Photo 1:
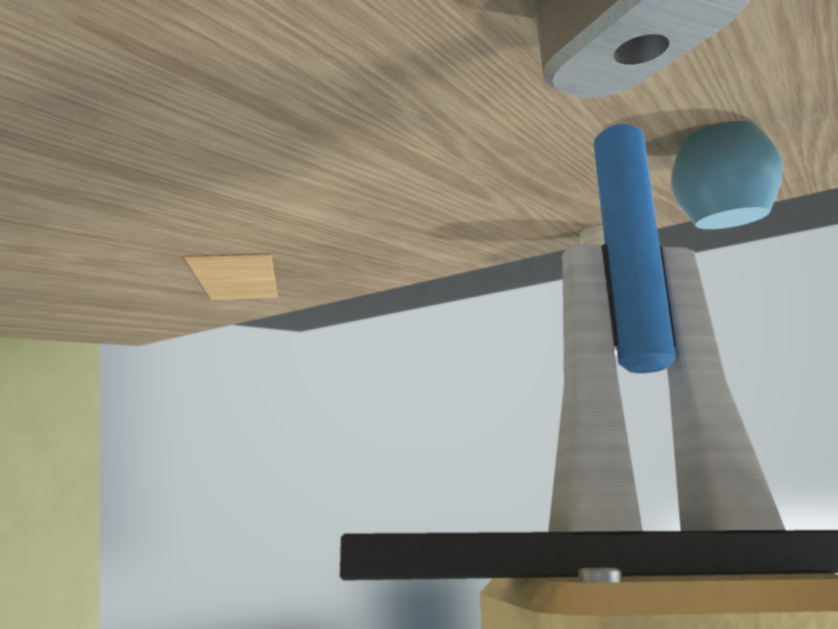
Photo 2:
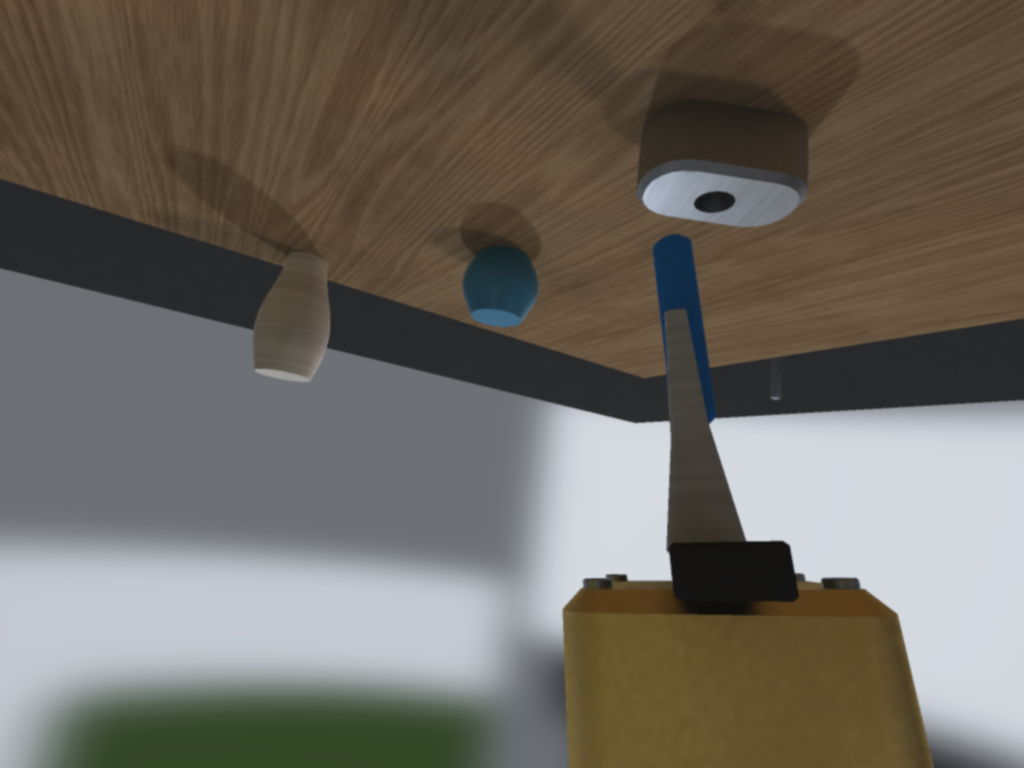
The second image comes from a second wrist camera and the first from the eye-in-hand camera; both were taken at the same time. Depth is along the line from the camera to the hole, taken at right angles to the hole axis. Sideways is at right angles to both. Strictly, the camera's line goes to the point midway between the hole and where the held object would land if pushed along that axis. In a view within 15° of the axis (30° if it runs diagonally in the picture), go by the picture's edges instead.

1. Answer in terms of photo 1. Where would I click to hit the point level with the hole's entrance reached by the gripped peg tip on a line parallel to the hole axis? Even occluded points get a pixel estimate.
x=610, y=78
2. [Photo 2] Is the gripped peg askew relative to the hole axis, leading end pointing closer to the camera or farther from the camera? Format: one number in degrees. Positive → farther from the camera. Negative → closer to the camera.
5
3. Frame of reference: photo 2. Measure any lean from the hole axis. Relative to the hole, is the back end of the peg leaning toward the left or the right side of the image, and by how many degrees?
Toward the right side, 9 degrees
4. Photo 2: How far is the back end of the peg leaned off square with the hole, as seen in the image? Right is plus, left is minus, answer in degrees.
9°
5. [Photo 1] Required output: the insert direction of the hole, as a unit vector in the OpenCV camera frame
[-0.08, -0.98, 0.16]
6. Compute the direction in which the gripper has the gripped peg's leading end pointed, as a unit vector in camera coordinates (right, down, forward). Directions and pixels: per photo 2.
[-0.01, -0.94, 0.33]
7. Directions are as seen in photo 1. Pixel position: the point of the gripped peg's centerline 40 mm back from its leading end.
x=643, y=342
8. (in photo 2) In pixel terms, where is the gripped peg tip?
x=671, y=241
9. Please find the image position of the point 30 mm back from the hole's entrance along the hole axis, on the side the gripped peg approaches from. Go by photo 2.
x=708, y=321
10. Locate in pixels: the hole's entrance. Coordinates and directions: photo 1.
x=641, y=50
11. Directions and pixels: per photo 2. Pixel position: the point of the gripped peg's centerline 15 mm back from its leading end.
x=678, y=298
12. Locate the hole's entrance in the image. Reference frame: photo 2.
x=714, y=202
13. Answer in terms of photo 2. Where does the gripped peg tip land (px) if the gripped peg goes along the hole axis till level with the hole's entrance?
x=673, y=199
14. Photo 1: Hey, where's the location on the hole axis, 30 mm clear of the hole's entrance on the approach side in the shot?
x=665, y=216
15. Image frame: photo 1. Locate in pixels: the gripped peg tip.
x=617, y=133
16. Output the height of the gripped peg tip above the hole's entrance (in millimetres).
10.9 mm
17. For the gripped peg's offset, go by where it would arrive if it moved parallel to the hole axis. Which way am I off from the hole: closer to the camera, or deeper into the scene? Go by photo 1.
Deeper into the scene.
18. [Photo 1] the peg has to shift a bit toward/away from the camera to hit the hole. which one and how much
toward, 7.3 mm
